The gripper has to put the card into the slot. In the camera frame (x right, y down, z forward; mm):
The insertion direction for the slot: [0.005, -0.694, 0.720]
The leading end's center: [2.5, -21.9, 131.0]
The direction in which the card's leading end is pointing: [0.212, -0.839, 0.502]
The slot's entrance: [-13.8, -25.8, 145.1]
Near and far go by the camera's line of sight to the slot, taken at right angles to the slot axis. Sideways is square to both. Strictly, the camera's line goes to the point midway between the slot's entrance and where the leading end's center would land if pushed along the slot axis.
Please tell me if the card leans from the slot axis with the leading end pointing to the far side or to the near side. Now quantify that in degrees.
16 degrees to the near side
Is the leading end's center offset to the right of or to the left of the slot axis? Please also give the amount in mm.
15.7 mm right
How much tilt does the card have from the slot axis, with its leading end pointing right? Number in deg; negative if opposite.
11
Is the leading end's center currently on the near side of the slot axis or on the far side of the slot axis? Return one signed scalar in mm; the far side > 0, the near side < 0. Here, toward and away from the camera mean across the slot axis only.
-8.3
